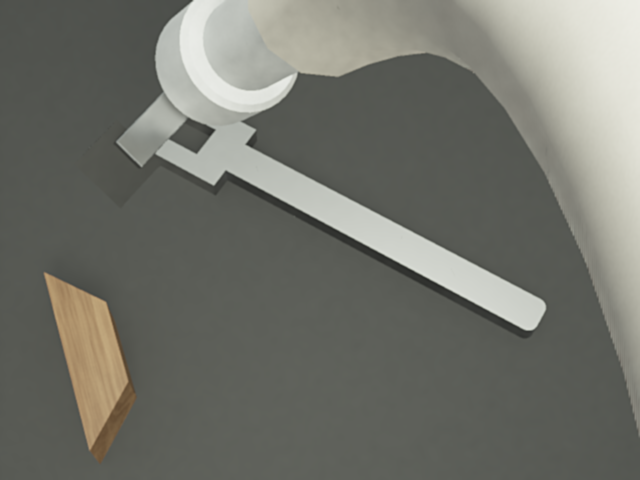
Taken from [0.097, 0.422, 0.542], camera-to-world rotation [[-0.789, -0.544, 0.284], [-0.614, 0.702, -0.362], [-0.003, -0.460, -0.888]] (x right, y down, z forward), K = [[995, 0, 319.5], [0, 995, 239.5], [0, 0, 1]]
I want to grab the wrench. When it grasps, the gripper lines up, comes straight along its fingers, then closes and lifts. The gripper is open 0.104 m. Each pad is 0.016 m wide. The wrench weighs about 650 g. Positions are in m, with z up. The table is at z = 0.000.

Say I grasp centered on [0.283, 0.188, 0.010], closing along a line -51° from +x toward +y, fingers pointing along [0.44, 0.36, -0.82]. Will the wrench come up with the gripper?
No.
